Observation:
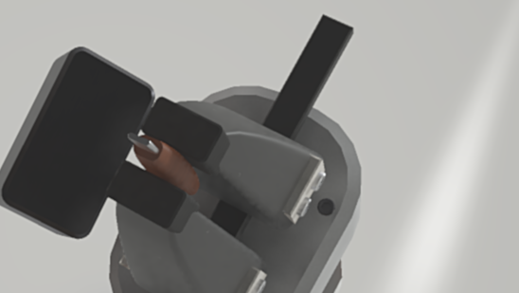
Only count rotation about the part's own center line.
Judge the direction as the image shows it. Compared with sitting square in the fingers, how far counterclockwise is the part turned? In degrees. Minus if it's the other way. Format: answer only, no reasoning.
4
